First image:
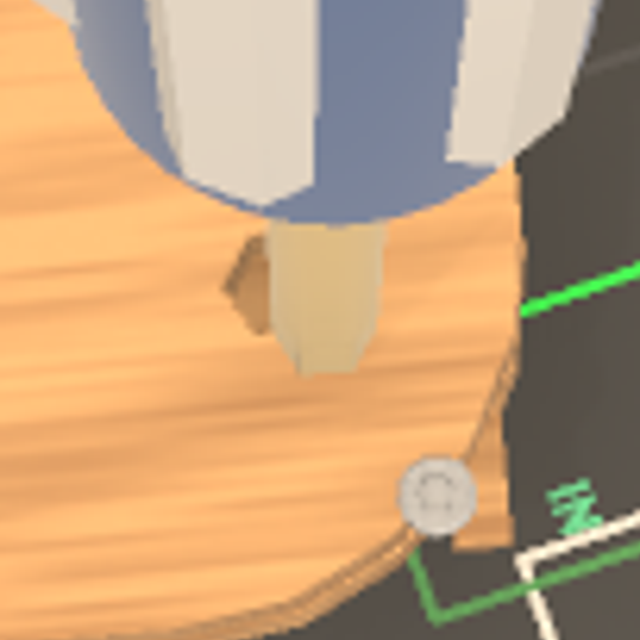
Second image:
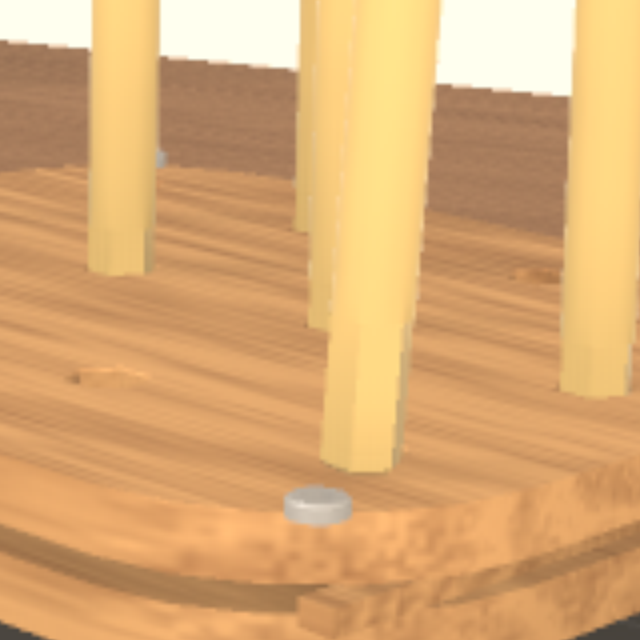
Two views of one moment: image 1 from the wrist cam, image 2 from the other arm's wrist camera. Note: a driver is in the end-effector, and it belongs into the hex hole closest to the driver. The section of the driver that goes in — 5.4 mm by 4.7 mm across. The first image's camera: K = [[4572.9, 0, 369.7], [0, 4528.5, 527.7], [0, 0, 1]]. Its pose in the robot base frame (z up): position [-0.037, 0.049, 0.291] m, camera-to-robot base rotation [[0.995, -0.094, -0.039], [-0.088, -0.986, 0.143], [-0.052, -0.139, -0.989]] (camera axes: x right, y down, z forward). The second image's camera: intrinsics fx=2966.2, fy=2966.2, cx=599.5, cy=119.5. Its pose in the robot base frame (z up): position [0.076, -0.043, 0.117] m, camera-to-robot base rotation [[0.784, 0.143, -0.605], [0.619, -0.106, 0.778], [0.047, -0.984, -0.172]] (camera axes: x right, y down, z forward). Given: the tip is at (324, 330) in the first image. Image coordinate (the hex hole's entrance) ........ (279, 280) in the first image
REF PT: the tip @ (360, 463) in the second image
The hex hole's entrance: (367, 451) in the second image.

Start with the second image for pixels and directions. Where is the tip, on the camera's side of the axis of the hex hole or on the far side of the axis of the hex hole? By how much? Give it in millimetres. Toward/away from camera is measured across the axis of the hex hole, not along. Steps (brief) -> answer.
Tip at (360, 463), hex hole at (367, 451)
Gap along the axis ≈ 0.3 mm
Pushed straight in, it lands at (360, 467)
Its miss has a component of 15.7 px towards the camera
Scale that way ≈ 4.48 px/mm
Offset = 15.7 / 4.48 = 3.5 mm
So: 3.5 mm to the camera's side
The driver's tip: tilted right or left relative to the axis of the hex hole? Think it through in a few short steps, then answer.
Tip at (360, 463)
20 mm back along its center line: (385, 158)
If it were straight, that would be at (371, 154)
The difference has a component of 14.3 px right
At about 16.1 px/mm, that's 14.3 / 16.1 = 0.9 mm
Its rear end leans asin(0.9 / 20) = 3° that way, so its tip points left
So: Left
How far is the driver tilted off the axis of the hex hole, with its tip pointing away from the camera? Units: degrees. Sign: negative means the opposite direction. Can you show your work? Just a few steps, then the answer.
Tip at (360, 463)
20 mm back along its center line: (385, 158)
If it were straight, that would be at (371, 154)
The difference has a component of 2.9 px towards the camera
At about 3.0 px/mm, that's 2.9 / 3.0 = 1.0 mm
Its rear end leans asin(1.0 / 20) = 3° that way, so its tip points away from the camera
So: 3
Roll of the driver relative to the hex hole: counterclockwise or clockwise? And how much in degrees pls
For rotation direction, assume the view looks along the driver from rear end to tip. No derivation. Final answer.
3 deg clockwise
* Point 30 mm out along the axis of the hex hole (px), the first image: (231, 152)
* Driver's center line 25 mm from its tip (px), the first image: (326, 231)
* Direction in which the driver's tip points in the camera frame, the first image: [-0.01, 0.14, 0.99]
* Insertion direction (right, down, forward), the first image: [0.05, 0.14, 0.99]
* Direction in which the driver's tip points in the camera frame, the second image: [-0.09, 0.97, 0.22]
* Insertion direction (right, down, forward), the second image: [-0.05, 0.98, 0.17]
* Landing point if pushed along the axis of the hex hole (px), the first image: (324, 331)
